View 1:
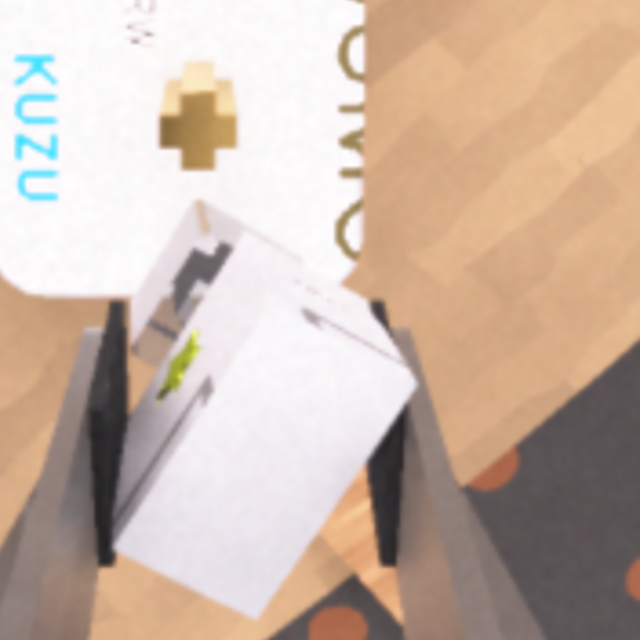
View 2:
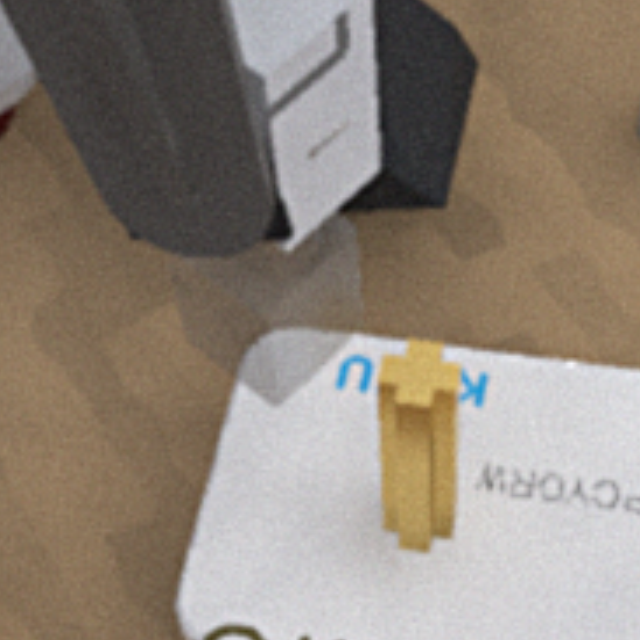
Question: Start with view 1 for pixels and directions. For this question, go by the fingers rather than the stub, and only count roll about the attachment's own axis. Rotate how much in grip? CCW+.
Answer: +31.6°
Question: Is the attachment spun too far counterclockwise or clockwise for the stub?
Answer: Clockwise
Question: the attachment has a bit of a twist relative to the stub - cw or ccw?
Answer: cw
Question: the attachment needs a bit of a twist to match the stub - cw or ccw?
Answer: ccw
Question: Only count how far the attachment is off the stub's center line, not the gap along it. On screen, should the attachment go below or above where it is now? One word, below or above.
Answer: above
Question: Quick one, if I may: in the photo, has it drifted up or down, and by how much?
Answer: Down, 19 mm
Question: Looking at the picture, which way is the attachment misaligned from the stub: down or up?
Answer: Down
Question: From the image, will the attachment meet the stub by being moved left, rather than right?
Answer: Yes
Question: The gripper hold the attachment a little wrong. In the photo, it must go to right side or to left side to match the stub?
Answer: Left side
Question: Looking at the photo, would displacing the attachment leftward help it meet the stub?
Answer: Yes
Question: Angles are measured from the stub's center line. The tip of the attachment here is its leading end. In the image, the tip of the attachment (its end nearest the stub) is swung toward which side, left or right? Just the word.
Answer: left
